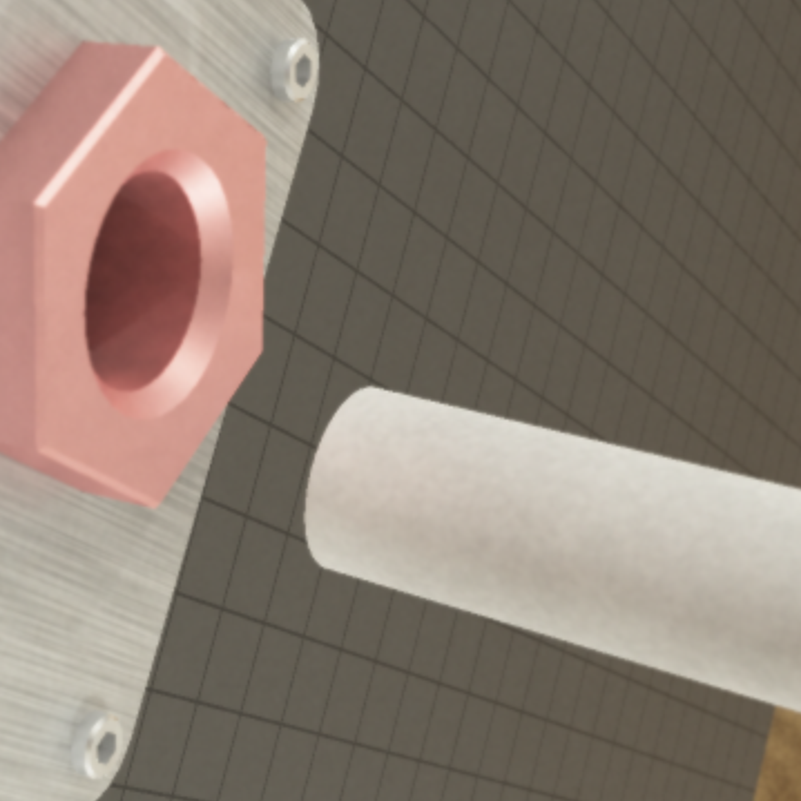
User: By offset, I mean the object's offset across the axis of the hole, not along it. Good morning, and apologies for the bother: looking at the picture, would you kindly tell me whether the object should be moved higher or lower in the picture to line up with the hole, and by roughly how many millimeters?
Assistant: Higher, by 10.0 mm
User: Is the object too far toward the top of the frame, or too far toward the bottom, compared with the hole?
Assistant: Too far toward the bottom
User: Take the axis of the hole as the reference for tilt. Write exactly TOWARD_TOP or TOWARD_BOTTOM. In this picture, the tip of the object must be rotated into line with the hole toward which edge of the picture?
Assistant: TOWARD_BOTTOM
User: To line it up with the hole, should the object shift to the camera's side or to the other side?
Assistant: the camera's side
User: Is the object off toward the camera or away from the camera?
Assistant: away from the camera
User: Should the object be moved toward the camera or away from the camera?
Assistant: toward the camera
